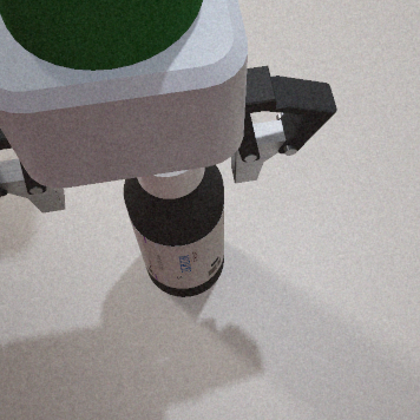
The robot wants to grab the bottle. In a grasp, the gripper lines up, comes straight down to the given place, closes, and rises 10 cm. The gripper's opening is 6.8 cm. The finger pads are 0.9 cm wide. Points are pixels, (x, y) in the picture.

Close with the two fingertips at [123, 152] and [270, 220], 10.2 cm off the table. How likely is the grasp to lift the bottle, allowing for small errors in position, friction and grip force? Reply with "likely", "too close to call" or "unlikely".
likely
